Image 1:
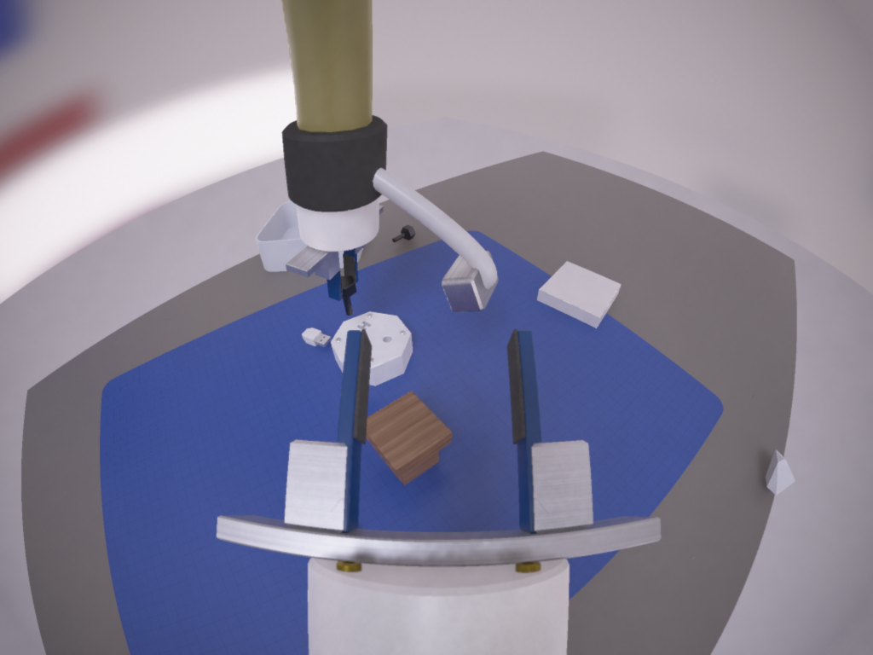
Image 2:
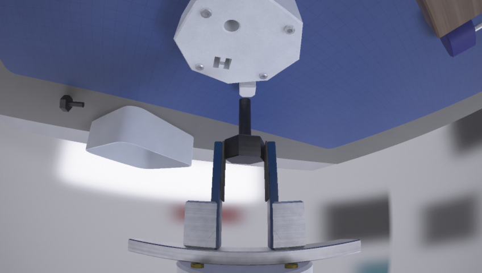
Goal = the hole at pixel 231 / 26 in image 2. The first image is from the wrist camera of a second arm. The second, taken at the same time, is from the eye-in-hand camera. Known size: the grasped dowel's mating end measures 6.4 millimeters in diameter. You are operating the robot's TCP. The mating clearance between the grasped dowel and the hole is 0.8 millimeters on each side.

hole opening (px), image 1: [387, 338]
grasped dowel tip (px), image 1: [349, 313]
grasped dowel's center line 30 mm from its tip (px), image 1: [343, 285]
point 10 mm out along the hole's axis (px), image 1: [386, 330]
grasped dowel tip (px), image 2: [244, 100]
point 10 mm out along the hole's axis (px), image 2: [230, 39]
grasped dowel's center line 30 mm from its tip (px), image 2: [244, 153]
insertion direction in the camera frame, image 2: [0.01, -0.94, 0.35]
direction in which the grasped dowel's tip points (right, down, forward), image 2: [0.01, -0.94, 0.34]
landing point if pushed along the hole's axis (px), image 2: [244, 65]
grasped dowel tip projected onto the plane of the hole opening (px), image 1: [354, 334]
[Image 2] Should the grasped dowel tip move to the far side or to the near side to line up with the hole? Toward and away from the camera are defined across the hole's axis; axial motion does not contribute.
near side
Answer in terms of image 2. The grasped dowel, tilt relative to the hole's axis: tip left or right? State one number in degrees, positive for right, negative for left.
0.0
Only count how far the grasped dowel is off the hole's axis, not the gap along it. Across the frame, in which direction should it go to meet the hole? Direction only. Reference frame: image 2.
left
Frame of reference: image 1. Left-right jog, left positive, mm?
-28.8 mm
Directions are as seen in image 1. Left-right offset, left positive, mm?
28.8 mm
